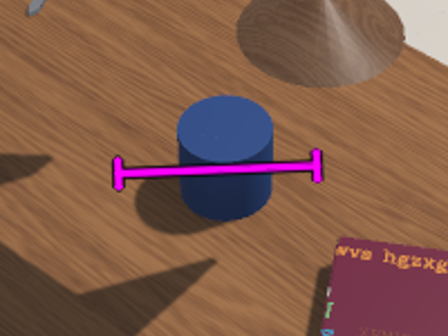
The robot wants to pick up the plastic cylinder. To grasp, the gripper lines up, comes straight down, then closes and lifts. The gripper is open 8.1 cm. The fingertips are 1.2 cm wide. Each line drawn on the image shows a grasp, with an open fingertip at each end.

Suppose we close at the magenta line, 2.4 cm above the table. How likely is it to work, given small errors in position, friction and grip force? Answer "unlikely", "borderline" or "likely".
likely
